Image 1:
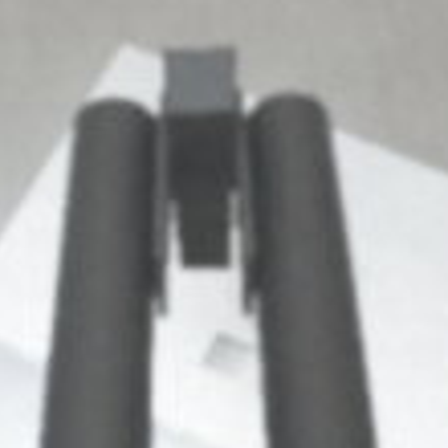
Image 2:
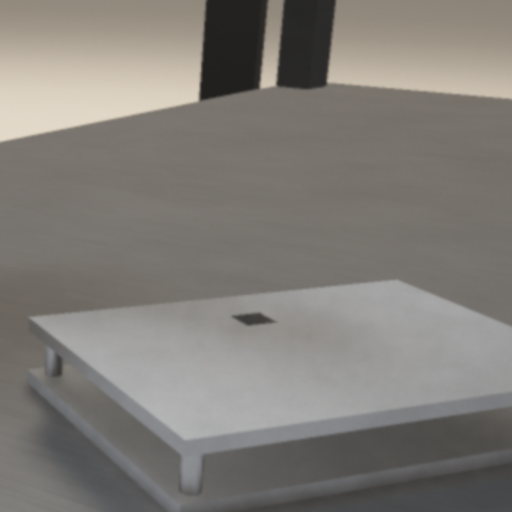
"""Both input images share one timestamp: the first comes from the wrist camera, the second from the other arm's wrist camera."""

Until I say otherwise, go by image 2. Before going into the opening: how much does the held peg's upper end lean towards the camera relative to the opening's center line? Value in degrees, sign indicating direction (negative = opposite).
0
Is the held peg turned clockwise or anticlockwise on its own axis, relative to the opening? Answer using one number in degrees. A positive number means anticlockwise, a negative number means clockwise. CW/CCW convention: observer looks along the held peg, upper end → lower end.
27
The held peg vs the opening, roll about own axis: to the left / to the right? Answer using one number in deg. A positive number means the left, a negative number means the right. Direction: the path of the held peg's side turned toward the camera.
-27
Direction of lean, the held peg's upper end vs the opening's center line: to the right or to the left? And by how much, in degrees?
0°
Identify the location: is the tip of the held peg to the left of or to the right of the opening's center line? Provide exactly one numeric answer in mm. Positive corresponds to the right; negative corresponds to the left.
6.2
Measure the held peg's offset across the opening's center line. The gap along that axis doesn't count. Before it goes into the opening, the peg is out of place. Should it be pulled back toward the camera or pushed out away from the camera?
Pulled back
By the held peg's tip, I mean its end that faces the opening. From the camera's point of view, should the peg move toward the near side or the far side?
Toward the near side.
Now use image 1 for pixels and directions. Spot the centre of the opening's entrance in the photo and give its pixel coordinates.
(226, 356)
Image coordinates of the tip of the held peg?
(204, 247)
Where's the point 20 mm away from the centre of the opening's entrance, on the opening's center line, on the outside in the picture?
(227, 333)
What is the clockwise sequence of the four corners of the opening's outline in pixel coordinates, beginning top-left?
(217, 331), (253, 347), (236, 382), (199, 365)
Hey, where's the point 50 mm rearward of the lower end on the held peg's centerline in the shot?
(201, 116)
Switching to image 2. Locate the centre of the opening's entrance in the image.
(253, 318)
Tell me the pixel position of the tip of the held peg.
(301, 87)
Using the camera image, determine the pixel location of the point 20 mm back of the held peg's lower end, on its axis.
(309, 3)
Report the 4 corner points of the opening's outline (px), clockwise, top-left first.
(229, 315), (259, 312), (278, 322), (247, 325)
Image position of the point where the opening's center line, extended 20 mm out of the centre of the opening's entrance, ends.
(260, 247)
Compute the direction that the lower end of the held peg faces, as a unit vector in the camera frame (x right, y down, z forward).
[-0.02, 0.92, 0.39]
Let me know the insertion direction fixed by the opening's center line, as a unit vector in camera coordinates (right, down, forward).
[-0.02, 0.92, 0.39]
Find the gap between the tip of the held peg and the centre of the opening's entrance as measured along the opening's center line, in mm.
61.8 mm
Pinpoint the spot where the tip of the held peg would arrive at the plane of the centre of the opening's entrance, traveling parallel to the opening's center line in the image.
(276, 318)
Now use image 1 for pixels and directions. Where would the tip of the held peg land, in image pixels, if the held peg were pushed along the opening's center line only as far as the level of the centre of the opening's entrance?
(206, 339)
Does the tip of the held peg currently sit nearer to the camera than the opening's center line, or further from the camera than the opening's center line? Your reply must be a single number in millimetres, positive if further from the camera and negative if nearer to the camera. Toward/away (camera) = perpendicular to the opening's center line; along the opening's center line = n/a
4.3
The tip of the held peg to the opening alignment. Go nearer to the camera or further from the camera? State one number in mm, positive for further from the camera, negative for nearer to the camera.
-4.3
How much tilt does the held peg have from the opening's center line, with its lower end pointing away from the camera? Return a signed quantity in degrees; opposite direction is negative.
0
